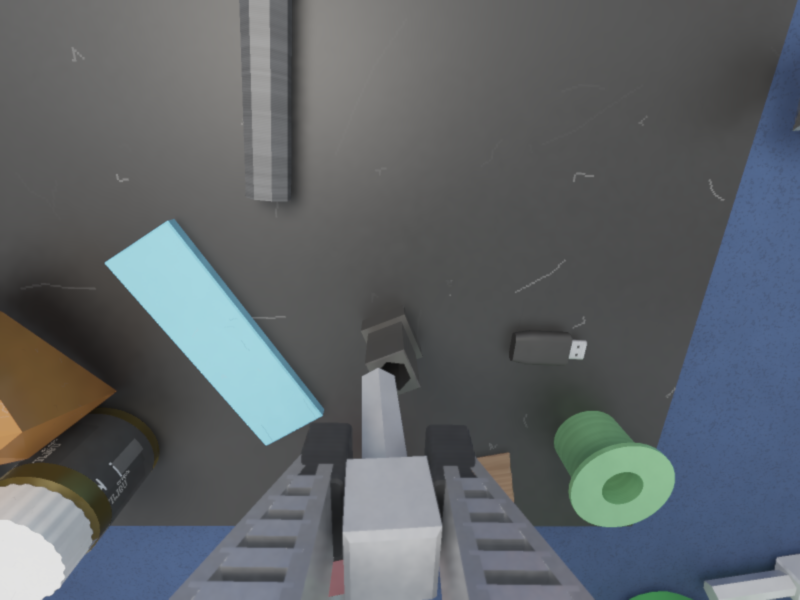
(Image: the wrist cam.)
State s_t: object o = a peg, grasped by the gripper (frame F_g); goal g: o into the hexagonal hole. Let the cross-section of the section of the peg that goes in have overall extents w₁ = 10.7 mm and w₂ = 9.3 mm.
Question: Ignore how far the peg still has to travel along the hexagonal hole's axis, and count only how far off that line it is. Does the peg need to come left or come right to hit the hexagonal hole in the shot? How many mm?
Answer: Right, 4.6 mm

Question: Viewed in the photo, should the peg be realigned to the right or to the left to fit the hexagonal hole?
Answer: Right

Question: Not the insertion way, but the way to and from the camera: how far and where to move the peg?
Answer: 3.2 mm farther from the camera

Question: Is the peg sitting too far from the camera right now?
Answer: No

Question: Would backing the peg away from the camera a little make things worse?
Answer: No

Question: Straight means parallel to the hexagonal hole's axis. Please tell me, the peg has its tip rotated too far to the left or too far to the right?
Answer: Too far to the left.

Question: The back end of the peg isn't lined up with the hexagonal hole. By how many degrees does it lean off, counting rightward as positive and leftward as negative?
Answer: +3.5°

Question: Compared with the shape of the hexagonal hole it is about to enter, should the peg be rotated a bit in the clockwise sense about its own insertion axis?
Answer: No

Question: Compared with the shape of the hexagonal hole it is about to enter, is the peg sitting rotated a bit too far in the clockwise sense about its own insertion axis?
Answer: Yes

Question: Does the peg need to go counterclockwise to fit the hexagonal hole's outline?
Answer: Yes
